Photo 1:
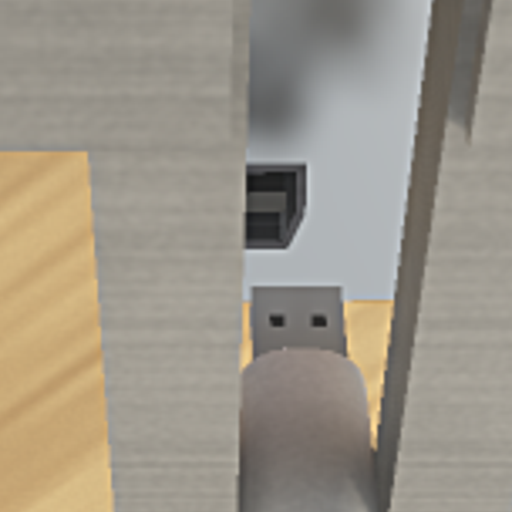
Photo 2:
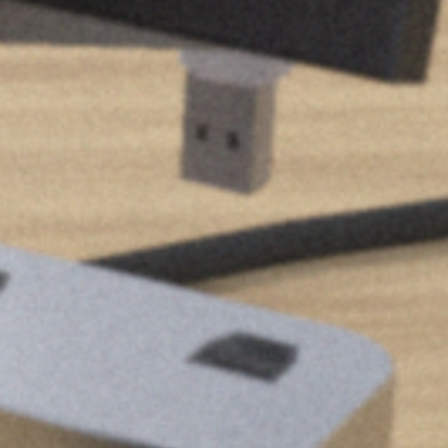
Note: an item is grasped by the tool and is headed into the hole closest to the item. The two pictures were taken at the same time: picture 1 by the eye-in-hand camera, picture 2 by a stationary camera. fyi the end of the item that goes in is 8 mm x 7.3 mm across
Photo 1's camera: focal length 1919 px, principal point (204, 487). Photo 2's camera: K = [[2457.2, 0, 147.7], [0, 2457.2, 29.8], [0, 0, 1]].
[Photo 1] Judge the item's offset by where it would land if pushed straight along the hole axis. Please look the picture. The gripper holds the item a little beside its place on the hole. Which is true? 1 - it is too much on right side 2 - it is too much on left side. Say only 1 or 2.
1
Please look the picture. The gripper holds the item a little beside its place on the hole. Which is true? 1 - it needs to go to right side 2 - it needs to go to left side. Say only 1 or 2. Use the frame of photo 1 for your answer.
2
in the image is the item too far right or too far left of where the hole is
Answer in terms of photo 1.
too far right
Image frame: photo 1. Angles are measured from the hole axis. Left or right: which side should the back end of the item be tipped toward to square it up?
Right
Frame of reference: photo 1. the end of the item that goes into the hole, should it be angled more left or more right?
left
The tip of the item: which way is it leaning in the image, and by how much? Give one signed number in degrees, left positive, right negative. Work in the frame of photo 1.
-2°
